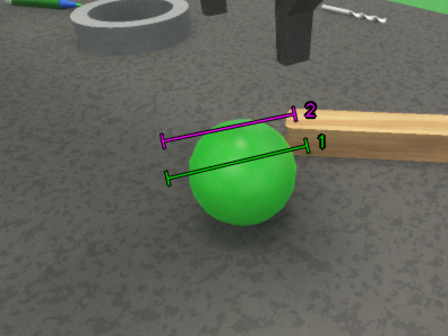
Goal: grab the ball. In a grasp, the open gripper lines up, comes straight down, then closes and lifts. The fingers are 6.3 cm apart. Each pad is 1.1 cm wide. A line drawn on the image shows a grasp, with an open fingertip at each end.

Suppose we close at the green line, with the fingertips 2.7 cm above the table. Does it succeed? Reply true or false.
true
